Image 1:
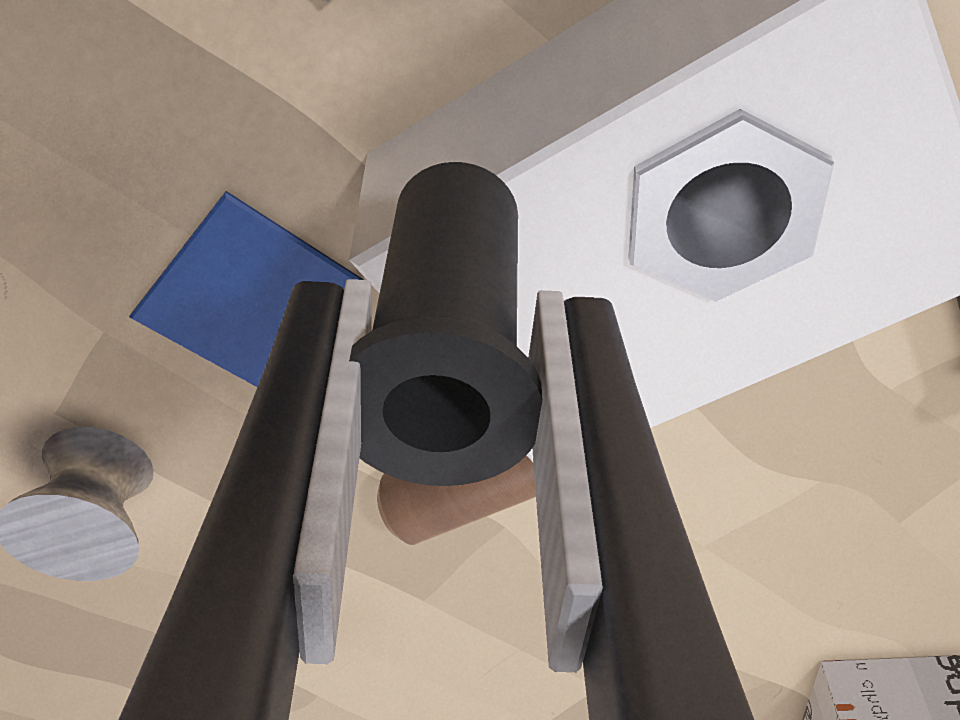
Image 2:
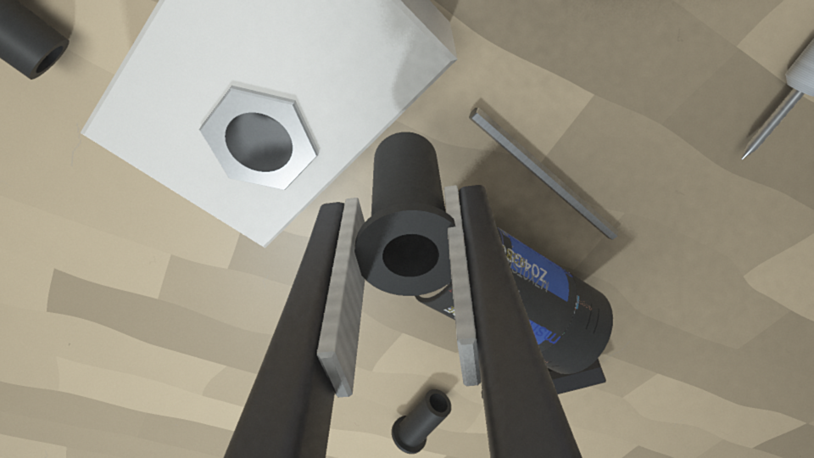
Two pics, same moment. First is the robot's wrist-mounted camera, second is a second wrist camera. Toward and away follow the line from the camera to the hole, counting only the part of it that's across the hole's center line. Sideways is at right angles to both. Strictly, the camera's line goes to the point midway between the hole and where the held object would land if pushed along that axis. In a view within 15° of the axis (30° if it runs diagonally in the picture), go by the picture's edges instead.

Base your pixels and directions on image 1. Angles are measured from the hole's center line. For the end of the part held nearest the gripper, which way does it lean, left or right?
left
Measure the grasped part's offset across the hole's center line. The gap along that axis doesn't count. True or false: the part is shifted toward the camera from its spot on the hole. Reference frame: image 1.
True
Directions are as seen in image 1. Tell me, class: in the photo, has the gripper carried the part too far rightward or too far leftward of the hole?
It has carried it too far leftward.
